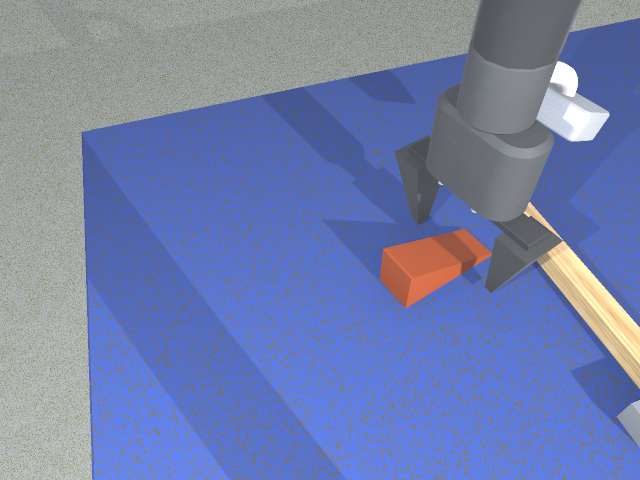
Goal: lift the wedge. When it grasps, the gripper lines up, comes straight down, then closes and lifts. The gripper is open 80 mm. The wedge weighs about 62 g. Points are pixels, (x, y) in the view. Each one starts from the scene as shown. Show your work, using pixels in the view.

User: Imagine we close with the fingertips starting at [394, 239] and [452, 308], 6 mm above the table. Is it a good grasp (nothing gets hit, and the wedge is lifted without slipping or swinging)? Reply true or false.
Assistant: Way in: clear.
The fingers overlap it by 25 mm from their tips.
Width at the pads: 34 mm
Once gripped, the pads press on it head-on.
Weight: about 62 g
Center of mass: [426, 264], 3 mm horizontally from the middle of where it's gripped
The pads can hold that.
Answer: true

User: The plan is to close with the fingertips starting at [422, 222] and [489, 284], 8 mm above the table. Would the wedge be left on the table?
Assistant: Way in: clear.
The fingers overlap it by 9 mm from their tips.
Width at the pads: 32 mm
Once gripped, the pads press on it head-on.
Weight: about 62 g
Center of mass: [426, 264], 31 mm horizontally from the middle of where it's gripped
The pads can hold that.
Answer: No
